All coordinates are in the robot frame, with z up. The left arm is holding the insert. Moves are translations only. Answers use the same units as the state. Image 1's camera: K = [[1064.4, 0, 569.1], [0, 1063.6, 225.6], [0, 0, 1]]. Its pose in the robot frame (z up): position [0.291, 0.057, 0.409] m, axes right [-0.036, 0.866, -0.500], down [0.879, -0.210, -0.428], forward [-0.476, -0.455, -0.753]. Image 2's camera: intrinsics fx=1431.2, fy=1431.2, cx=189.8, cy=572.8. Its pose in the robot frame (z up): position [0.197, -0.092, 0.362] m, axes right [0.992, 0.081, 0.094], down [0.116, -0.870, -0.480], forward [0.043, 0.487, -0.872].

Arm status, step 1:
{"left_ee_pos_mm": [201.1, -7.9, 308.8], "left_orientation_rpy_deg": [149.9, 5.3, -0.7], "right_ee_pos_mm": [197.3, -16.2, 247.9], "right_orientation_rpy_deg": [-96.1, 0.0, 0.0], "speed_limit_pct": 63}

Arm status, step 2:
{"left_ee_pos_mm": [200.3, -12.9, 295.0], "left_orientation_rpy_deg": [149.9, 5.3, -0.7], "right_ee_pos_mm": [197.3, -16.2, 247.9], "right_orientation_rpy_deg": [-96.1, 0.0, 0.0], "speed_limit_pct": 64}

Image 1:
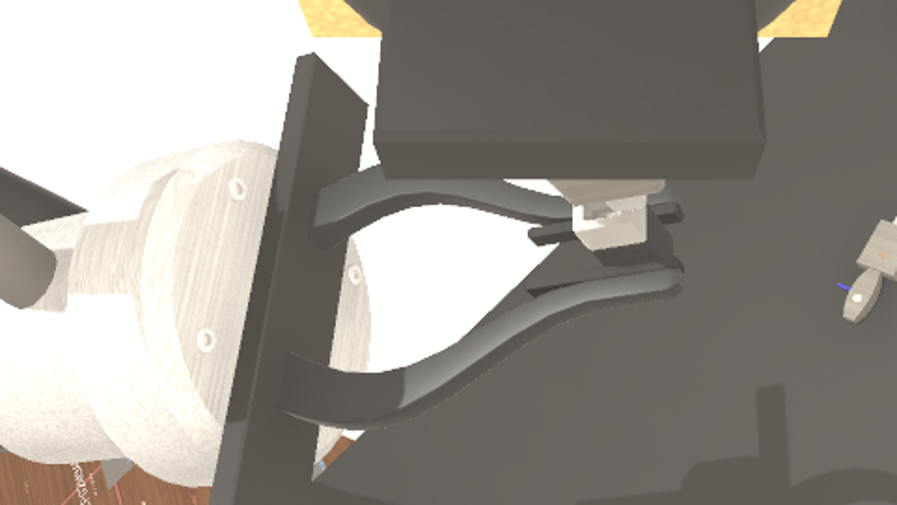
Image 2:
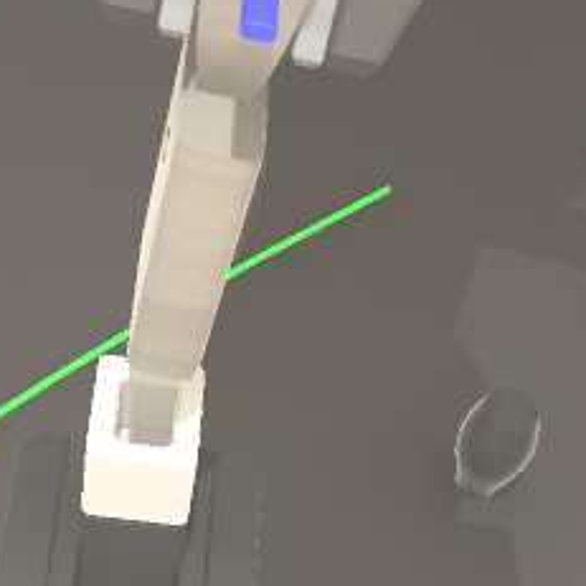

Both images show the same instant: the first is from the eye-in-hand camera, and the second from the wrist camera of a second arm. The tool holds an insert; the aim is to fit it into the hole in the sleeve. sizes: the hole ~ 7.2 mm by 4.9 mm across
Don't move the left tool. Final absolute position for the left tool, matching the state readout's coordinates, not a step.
[200.3, -12.9, 295.0]
